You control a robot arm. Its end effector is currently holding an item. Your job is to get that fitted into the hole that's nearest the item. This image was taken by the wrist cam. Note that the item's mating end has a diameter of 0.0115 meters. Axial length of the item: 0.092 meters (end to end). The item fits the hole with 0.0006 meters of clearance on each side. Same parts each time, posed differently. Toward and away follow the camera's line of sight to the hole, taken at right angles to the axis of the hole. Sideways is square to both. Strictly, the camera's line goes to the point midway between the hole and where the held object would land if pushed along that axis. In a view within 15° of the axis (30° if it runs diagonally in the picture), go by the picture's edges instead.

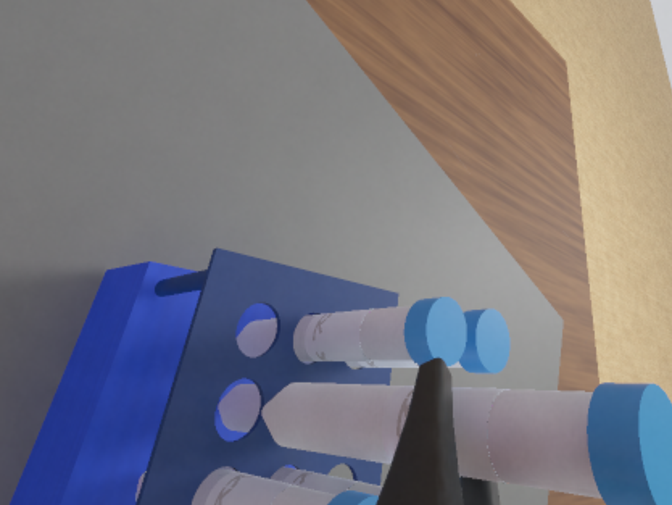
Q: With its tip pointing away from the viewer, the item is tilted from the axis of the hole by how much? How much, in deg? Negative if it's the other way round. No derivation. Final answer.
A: 0
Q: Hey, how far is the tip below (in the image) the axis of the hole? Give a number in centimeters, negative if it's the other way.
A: -0.01
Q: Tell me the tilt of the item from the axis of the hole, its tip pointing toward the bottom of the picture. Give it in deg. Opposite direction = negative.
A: 0
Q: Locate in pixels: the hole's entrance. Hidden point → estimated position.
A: [240, 409]

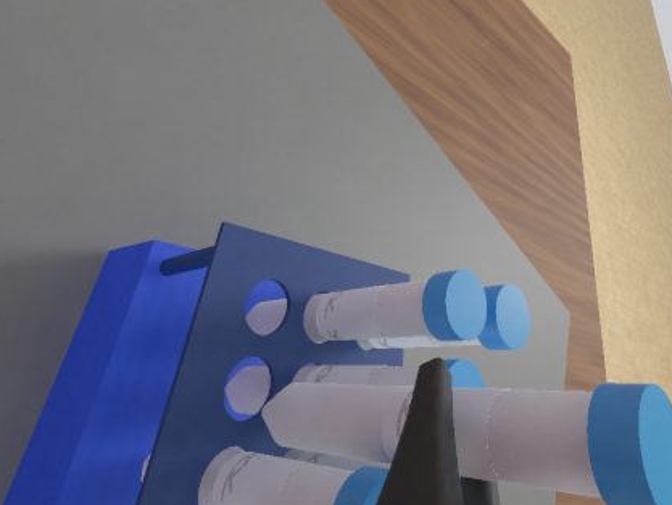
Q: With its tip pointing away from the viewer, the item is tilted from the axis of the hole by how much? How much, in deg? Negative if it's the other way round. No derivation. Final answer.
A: 0
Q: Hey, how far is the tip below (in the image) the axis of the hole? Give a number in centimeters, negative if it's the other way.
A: +0.42
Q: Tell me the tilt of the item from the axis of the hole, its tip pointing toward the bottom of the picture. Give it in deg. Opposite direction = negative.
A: 0
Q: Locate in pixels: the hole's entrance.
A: [250, 387]

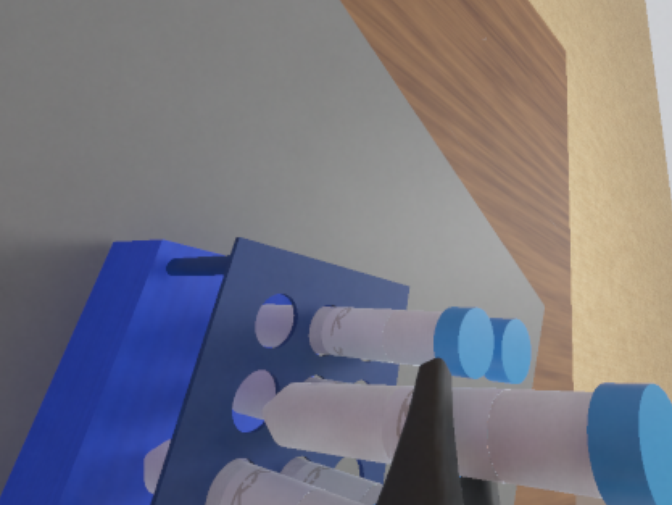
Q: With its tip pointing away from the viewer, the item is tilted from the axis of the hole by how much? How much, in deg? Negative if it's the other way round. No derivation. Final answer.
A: +5
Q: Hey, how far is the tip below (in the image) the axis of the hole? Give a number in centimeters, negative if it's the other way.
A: +0.15
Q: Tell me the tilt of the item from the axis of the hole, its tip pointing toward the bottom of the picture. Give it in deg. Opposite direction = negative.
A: +4
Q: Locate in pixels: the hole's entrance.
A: [256, 400]

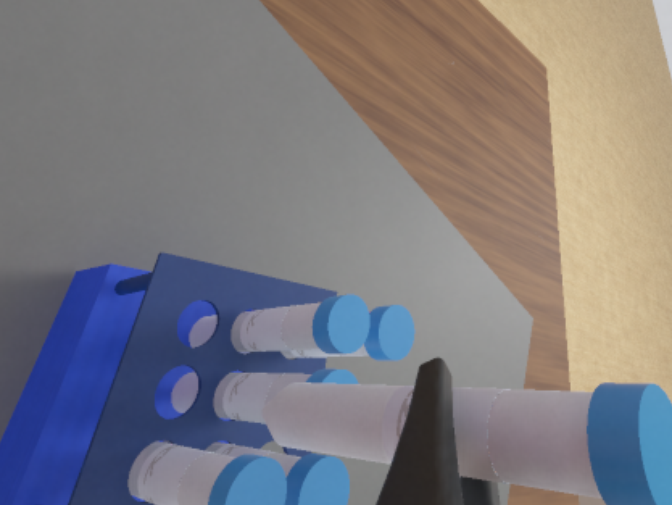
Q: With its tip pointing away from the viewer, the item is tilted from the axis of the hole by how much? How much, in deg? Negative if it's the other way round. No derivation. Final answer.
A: -1
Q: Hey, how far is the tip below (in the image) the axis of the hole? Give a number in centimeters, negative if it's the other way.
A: +0.25
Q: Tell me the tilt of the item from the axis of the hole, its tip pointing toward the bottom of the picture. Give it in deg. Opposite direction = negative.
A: 0
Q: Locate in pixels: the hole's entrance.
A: [178, 391]

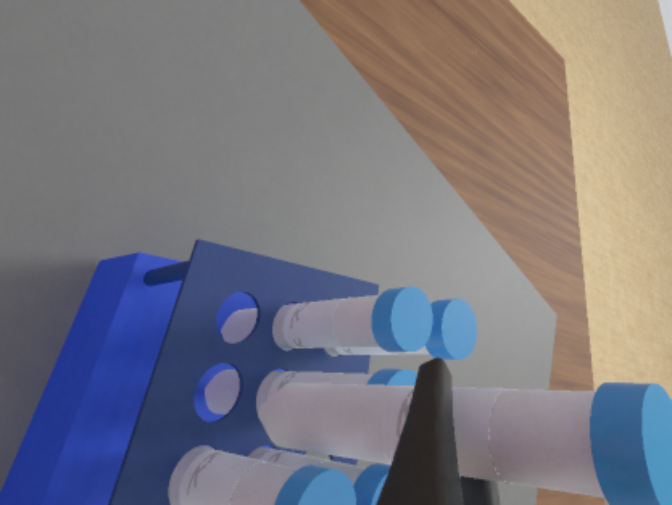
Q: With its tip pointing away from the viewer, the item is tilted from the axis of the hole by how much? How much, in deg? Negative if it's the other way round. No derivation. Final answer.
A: -2
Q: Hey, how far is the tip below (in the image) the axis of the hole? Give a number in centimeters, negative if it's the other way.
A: +0.30
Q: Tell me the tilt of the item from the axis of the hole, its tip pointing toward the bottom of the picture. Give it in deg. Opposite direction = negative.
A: +1
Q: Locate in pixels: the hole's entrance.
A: [219, 391]

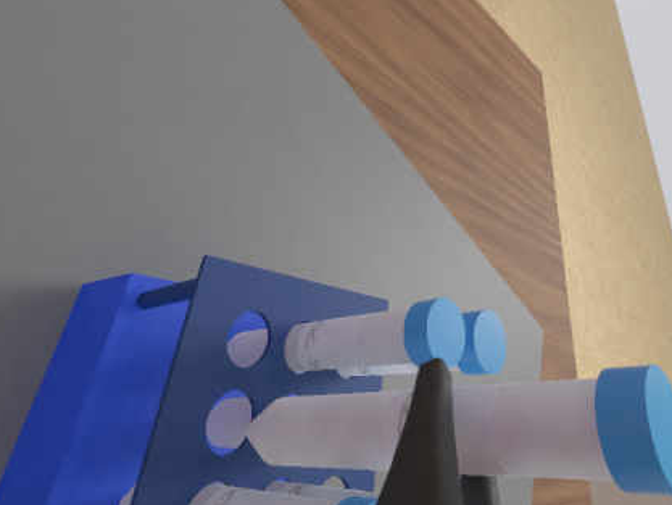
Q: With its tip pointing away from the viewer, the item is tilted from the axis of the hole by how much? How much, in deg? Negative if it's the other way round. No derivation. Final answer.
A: -1
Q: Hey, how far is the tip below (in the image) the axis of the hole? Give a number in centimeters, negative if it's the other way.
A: +0.16
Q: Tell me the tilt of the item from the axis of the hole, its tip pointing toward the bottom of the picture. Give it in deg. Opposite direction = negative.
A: +1
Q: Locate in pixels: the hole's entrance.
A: [231, 421]

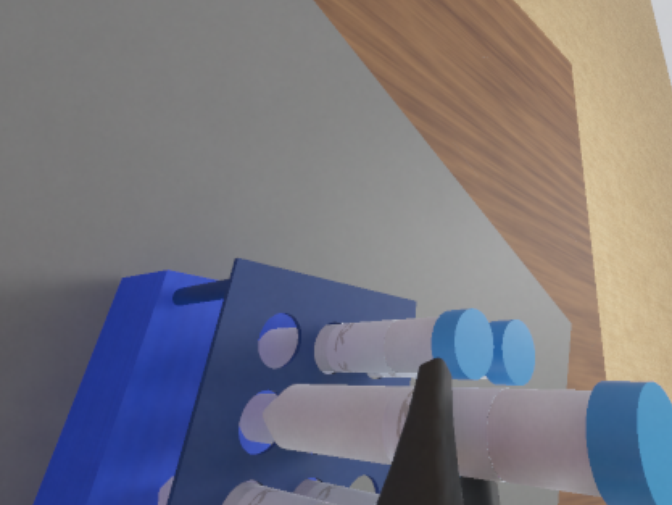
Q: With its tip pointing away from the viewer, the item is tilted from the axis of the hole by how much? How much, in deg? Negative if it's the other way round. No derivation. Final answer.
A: 0
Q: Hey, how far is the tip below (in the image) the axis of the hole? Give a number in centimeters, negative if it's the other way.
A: -0.16
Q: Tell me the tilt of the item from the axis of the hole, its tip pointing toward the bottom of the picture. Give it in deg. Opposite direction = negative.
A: 0
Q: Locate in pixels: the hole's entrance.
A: [263, 421]
